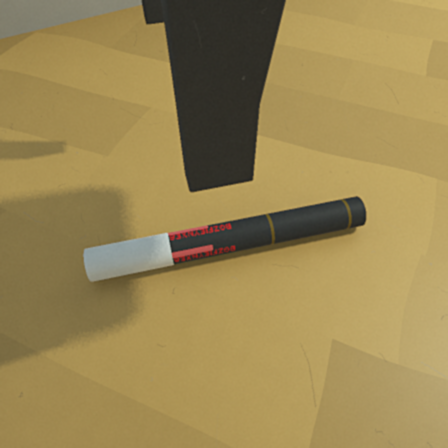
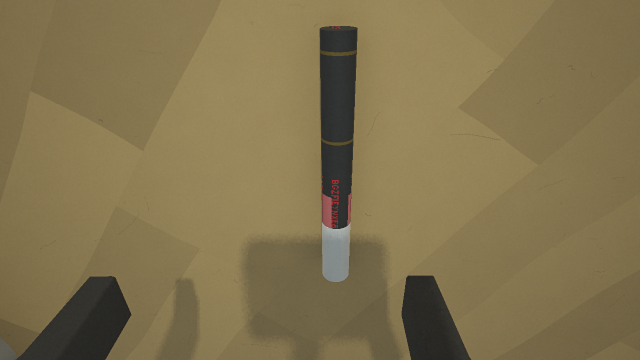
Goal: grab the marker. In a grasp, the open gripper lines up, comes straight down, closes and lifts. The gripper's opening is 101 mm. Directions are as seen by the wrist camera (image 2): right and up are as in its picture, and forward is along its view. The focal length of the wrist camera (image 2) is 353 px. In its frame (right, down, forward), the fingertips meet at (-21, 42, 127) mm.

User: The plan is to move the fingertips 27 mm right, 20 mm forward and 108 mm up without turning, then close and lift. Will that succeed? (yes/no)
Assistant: yes

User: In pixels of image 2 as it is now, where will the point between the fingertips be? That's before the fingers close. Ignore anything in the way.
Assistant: (335, 21)

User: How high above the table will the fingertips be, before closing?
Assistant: 8 mm

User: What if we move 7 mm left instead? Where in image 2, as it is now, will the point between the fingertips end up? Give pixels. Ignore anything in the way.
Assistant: (241, 296)

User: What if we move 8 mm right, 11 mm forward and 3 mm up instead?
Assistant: (287, 280)

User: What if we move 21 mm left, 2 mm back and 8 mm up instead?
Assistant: (201, 274)

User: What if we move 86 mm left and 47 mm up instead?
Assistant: (23, 165)

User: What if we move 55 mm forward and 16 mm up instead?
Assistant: (279, 229)

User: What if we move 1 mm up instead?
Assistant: (262, 292)
